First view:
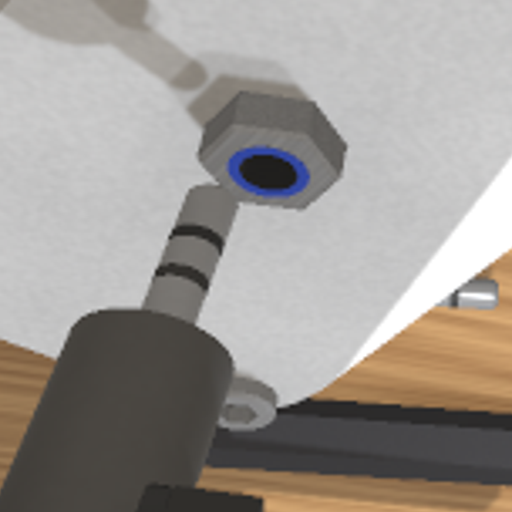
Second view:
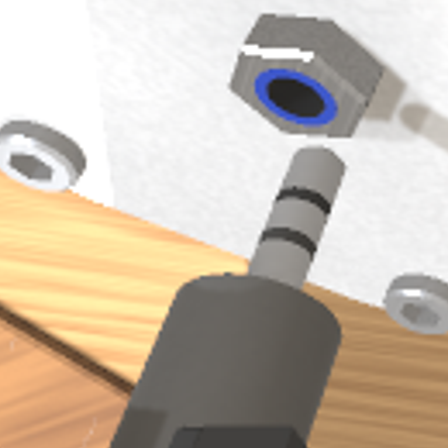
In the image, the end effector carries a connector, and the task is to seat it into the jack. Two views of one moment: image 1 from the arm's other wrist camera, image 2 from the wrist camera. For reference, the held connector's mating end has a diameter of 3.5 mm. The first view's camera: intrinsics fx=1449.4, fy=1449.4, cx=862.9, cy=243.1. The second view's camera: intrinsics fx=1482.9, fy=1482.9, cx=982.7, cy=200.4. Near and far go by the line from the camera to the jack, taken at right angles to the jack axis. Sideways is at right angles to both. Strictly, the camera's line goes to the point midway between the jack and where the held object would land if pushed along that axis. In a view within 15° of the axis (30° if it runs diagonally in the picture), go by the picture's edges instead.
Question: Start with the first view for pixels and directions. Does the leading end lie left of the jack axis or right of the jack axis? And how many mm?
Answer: left, 3 mm
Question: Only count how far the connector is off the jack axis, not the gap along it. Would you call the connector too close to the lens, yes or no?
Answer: Yes
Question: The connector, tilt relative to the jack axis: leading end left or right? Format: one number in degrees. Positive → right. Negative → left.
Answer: 5
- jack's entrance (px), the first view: [268, 172]
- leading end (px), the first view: [215, 195]
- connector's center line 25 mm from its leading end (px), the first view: [95, 503]
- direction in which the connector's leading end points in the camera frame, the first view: [0.00, -0.77, 0.64]
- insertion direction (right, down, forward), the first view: [-0.08, -0.78, 0.62]
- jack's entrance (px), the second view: [295, 97]
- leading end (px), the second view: [321, 157]
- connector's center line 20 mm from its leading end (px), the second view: [228, 400]
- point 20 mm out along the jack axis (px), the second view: [171, 325]
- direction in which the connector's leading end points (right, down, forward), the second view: [0.00, -0.77, 0.64]
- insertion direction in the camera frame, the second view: [0.09, -0.76, 0.65]
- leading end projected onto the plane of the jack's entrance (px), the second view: [343, 116]
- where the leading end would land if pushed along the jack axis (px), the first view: [225, 153]
